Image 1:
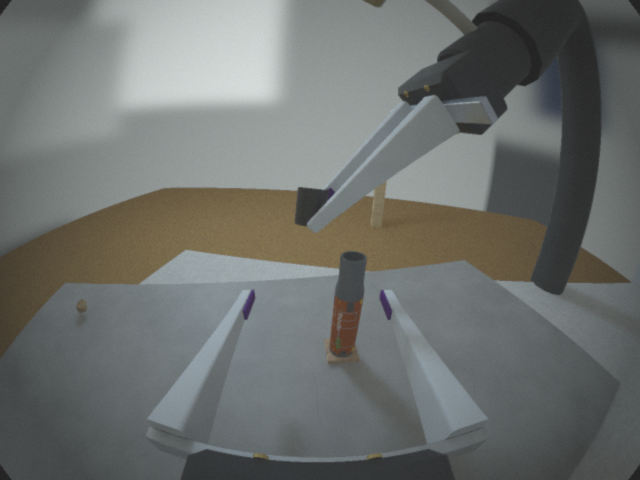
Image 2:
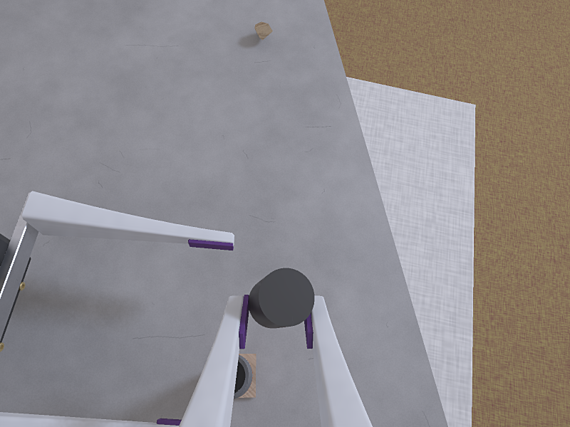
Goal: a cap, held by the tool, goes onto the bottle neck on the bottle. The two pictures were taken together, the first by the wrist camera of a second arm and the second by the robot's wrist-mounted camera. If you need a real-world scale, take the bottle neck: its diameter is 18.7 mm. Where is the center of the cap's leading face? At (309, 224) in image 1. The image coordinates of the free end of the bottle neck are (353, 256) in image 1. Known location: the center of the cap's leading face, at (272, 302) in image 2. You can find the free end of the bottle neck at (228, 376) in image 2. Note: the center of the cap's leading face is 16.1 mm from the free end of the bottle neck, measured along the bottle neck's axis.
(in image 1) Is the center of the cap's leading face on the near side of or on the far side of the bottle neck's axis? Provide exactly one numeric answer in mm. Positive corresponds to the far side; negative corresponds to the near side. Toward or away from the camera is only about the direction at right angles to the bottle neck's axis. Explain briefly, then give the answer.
Leading end at (309, 224), bottle neck at (353, 256)
Gap along the axis ≈ 16.1 mm
Pushed straight on, it lands at (308, 245)
Its miss has a component of 8.2 px to the far side
Scale that way ≈ 0.57 px/mm
Offset = 8.2 / 0.57 = 14.4 mm
Final answer: +14.4

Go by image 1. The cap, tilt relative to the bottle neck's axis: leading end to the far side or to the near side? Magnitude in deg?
10 degrees to the near side

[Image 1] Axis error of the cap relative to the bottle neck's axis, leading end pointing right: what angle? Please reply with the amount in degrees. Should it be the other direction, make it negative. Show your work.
Leading end at (309, 224)
20 mm back along its center line: (312, 197)
If it were straight, that would be at (310, 197)
The difference has a component of 1.5 px right
At about 1.41 px/mm, that's 1.5 / 1.41 = 1.1 mm
Its tail end leans asin(1.1 / 20) = 3° that way, so its leading end points left
Final answer: -3
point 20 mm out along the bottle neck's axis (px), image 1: (356, 228)
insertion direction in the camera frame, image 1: [-0.05, 0.93, 0.37]
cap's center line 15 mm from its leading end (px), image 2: (280, 299)
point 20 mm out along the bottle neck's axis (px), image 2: (225, 376)
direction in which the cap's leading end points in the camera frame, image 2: [-0.23, 0.30, 0.92]
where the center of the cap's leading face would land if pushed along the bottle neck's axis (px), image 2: (270, 308)

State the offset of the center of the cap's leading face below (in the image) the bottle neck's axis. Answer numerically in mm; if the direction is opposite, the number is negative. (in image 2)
-30.4

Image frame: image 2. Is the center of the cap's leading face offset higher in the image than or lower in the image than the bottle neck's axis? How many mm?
30.4 mm higher

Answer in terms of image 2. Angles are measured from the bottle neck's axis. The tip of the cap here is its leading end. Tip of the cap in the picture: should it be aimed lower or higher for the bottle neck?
lower

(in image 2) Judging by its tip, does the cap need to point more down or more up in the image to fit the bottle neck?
down
